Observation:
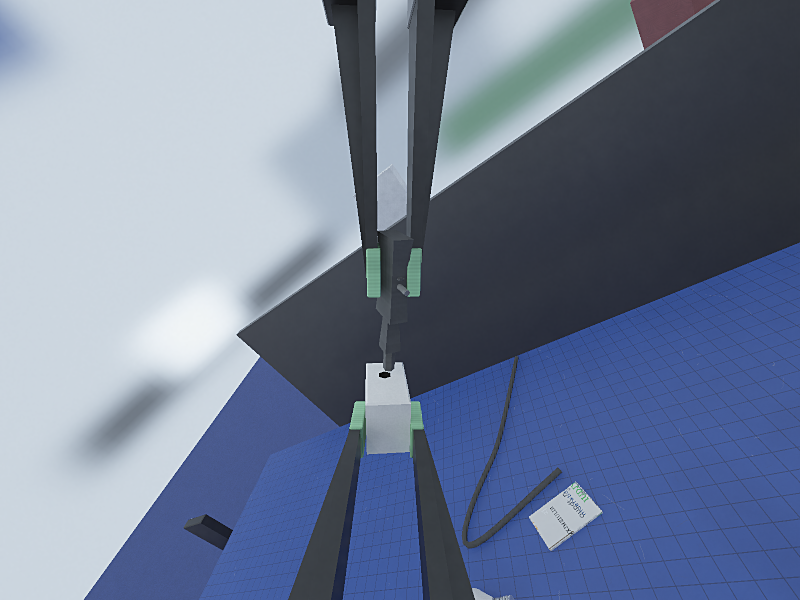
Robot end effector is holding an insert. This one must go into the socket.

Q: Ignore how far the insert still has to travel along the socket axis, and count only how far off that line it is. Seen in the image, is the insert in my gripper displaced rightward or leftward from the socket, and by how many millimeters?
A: Rightward, 1.9 mm
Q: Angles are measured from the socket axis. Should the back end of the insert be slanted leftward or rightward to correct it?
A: It should be slanted leftward.
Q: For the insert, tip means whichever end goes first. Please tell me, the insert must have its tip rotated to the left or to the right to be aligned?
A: To the right.
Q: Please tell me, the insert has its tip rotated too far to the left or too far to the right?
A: Too far to the left.
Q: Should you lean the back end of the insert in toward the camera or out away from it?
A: away
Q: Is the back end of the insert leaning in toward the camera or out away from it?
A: toward
